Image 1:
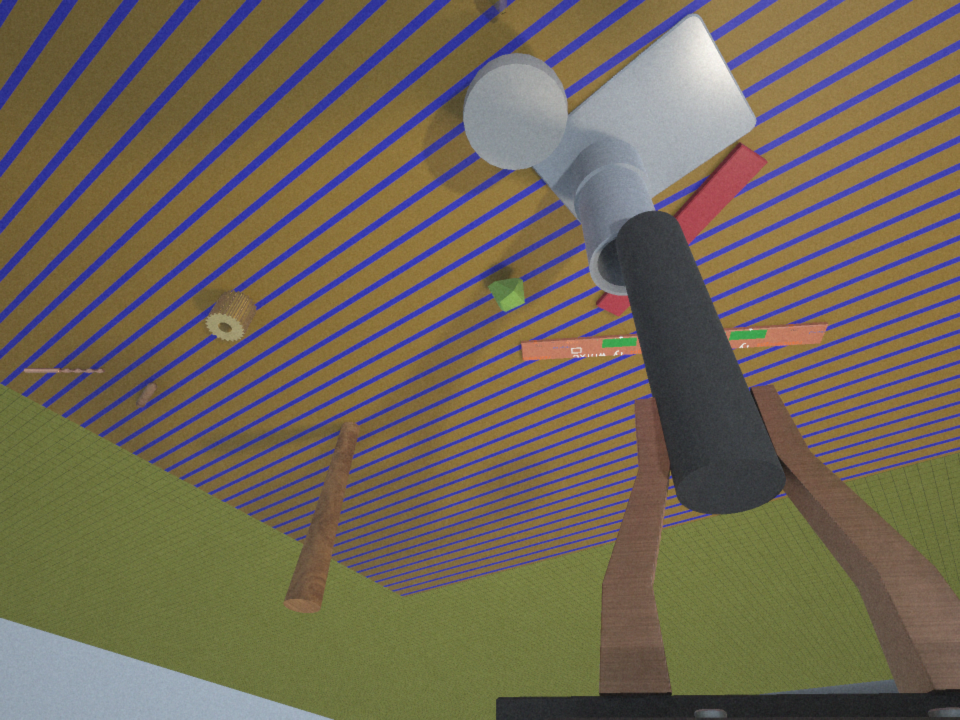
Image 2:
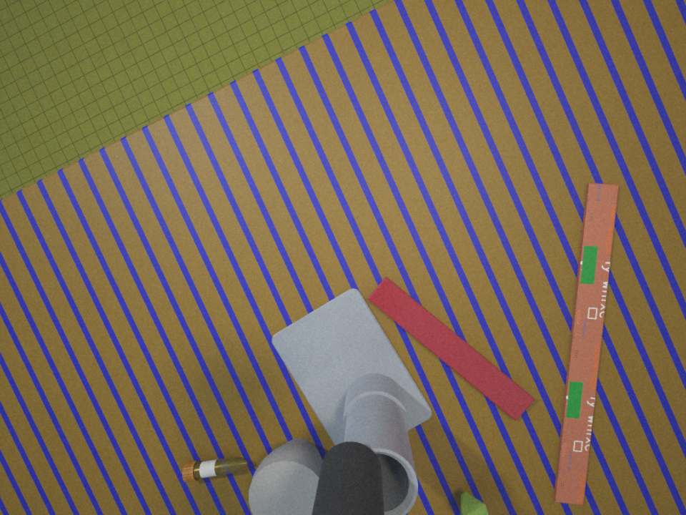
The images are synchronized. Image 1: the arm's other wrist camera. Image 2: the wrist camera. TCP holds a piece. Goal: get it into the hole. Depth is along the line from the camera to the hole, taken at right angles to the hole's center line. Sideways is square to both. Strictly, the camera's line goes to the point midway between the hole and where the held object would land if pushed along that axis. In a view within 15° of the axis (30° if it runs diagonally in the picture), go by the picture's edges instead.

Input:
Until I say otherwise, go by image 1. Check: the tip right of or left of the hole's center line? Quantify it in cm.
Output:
right, 0.91 cm
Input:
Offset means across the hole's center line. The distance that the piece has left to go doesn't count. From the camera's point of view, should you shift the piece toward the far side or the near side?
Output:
The far side
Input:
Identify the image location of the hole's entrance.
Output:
[629, 264]
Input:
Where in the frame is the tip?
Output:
[648, 239]
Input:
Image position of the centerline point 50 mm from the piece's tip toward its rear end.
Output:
[676, 326]
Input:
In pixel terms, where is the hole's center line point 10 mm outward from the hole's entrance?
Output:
[633, 279]
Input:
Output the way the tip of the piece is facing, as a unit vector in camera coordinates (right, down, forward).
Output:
[0.05, -0.70, 0.71]
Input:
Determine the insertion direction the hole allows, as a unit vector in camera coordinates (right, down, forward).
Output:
[0.05, -0.70, 0.71]
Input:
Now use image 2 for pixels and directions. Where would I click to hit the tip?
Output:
[351, 470]
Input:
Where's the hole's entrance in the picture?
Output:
[378, 486]
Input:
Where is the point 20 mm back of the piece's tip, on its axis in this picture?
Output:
[348, 506]
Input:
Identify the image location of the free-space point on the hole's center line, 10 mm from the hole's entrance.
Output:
[379, 503]
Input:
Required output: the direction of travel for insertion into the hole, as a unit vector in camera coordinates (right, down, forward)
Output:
[0.06, -0.06, 1.00]
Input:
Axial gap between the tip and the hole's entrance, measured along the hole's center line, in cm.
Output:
0.11 cm
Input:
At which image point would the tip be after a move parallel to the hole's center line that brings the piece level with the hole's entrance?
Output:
[351, 469]
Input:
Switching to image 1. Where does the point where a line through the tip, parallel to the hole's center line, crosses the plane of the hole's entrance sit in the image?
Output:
[647, 238]
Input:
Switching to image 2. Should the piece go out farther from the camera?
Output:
Yes
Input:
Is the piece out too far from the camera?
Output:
No
